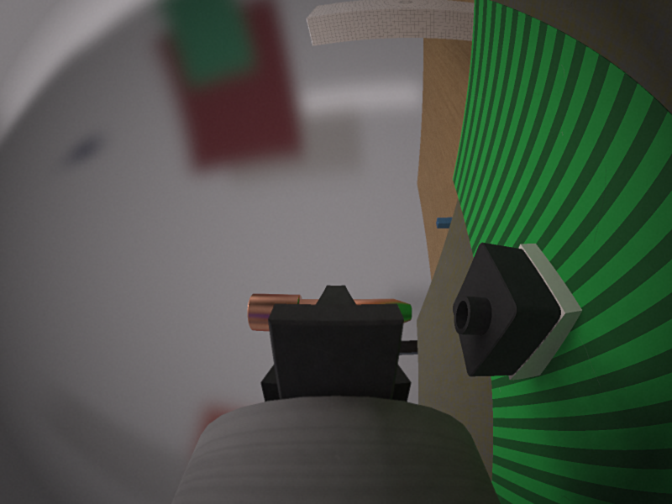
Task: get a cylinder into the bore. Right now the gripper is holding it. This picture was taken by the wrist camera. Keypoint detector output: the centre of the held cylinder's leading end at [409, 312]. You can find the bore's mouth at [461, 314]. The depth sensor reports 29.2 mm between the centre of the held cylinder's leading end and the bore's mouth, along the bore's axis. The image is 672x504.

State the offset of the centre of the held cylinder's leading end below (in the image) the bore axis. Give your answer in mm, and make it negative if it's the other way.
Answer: 1.0
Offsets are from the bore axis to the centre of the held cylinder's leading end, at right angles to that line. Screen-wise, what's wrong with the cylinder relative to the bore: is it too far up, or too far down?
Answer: It's too far down on the screen.
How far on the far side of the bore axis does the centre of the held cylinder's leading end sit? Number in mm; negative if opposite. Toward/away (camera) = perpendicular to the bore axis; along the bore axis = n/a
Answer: -1.7
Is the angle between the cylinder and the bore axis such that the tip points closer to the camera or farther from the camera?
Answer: Farther
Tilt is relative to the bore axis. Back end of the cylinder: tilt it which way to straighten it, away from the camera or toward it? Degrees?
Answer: Away from the camera, 2°
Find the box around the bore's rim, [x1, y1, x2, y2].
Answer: [456, 300, 467, 329]
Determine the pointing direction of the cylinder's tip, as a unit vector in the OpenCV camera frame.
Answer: [1.00, 0.00, 0.00]
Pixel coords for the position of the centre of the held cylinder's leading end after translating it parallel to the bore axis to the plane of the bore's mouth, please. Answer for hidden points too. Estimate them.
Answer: [462, 316]
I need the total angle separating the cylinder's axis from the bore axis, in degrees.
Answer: 8°
